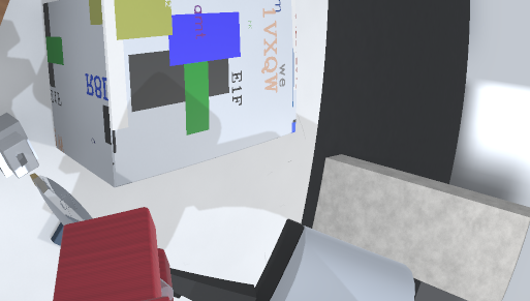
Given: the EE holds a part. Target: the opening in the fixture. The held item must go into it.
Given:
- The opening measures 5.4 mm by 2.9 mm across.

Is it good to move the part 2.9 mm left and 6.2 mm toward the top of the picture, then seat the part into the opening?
Not yet. Swing the part's rear end 4 degrees left and 5 degrees toward the top of the picture, pivoting on its tip. Then make that move, and guide it straight in.
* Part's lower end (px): [33, 177]
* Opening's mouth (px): [22, 159]
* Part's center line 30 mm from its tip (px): [70, 213]
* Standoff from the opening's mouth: 3.8 mm
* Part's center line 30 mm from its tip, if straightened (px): [63, 207]
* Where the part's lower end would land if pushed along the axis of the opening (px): [30, 173]
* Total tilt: 6 degrees
